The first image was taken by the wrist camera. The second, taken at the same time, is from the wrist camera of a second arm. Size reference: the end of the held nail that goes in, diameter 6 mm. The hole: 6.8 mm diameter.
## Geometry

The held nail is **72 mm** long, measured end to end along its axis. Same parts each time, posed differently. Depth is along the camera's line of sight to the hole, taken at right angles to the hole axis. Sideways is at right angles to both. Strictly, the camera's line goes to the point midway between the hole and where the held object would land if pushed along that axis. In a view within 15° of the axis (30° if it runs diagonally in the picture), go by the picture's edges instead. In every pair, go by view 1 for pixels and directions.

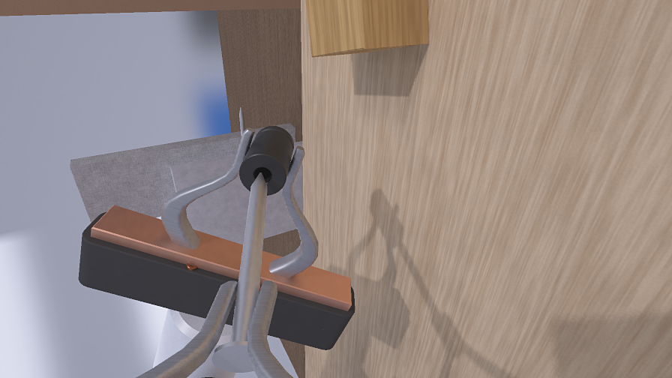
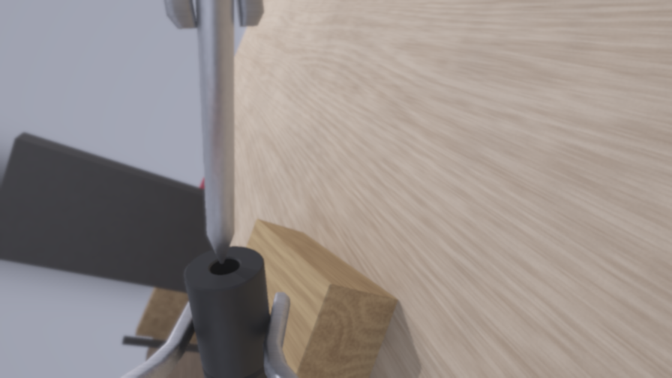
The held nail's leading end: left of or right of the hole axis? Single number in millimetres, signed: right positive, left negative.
-1.0
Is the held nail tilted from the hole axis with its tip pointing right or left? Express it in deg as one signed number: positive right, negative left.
-9
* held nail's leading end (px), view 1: (260, 173)

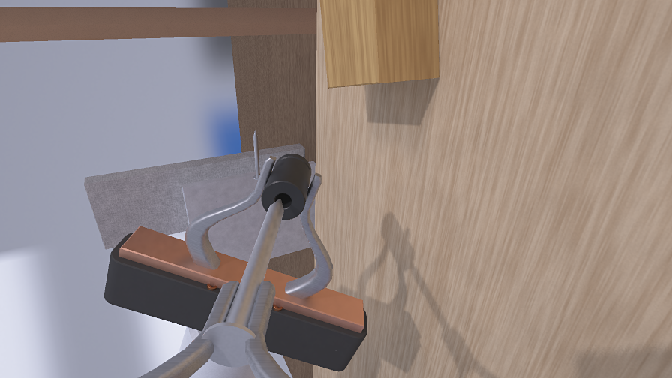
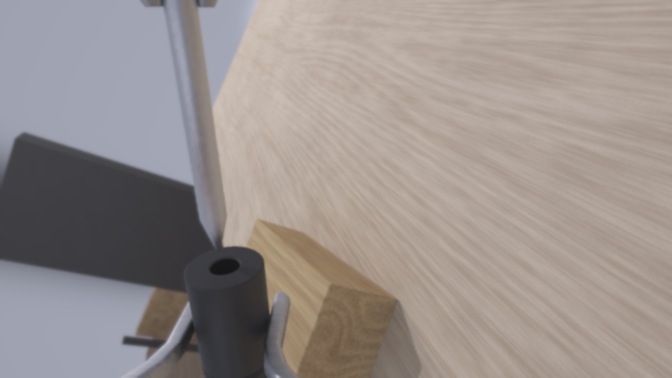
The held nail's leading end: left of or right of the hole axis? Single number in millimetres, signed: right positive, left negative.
-1.4
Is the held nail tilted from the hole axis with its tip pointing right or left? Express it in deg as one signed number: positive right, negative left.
0
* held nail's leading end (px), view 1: (280, 199)

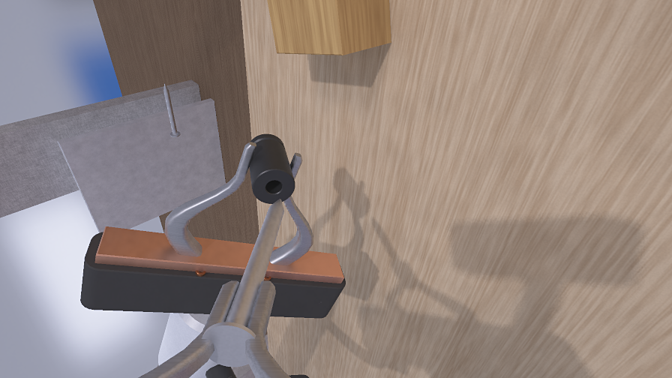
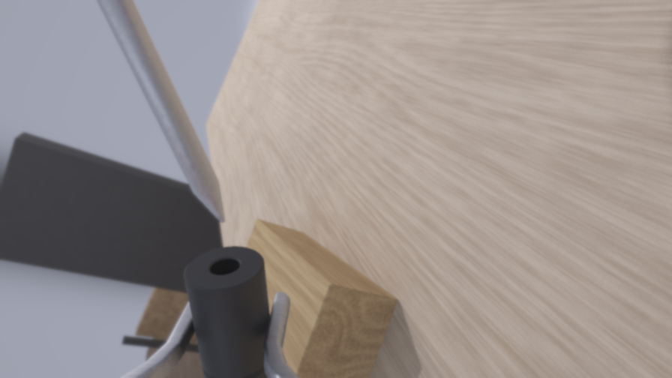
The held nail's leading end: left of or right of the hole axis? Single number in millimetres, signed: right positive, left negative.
+1.3
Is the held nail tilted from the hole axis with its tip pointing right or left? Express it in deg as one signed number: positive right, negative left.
+15
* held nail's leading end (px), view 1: (280, 199)

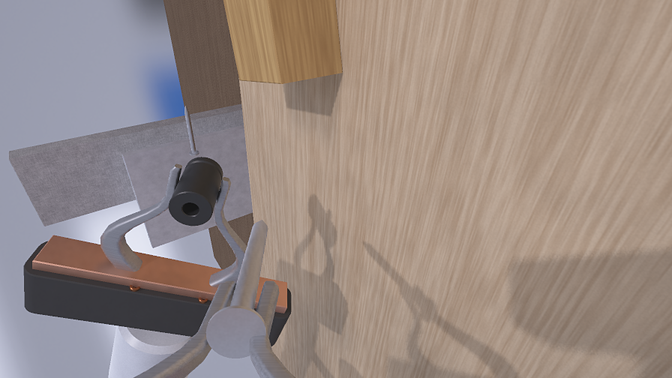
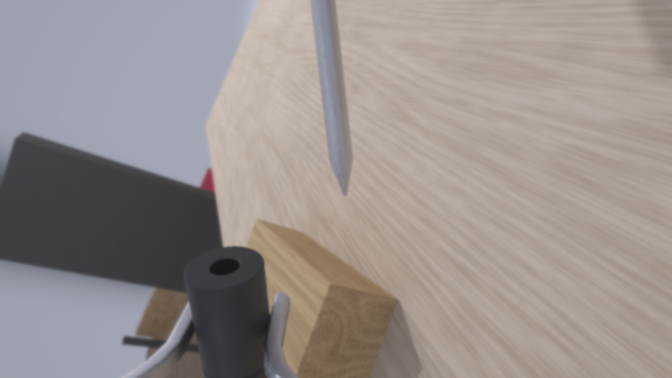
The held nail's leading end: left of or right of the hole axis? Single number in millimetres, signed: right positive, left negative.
+29.0
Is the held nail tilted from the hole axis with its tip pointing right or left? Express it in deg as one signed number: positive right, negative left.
+5
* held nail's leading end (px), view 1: (262, 220)

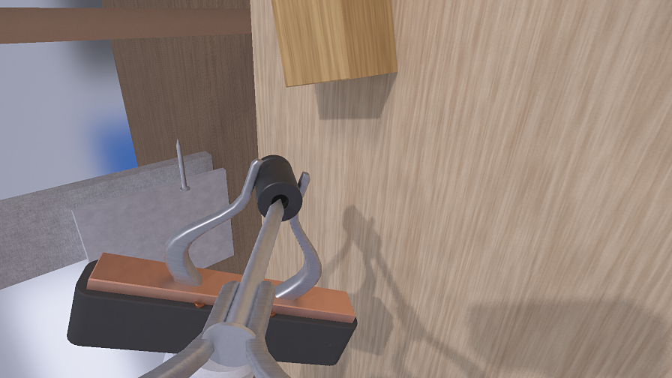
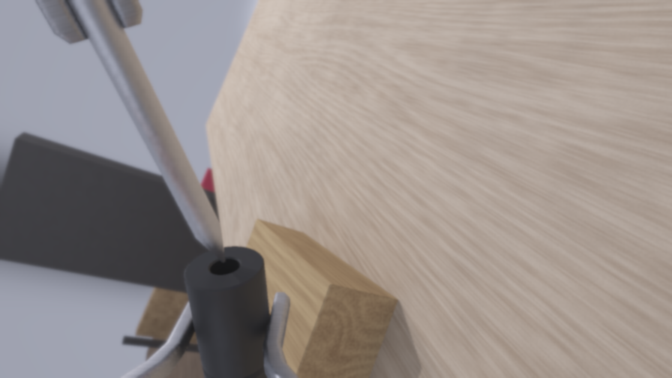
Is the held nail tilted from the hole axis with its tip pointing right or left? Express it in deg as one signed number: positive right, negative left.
+15
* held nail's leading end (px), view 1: (280, 199)

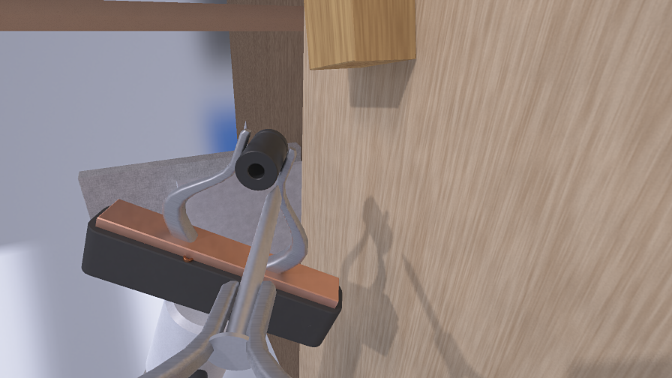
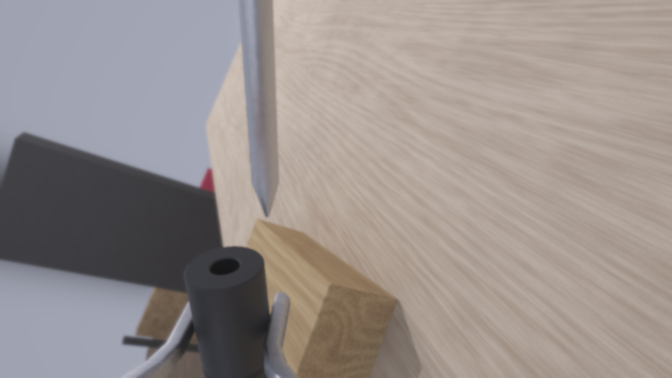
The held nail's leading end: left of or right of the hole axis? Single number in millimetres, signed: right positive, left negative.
+10.1
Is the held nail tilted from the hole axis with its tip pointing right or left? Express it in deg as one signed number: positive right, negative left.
-4
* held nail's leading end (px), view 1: (277, 186)
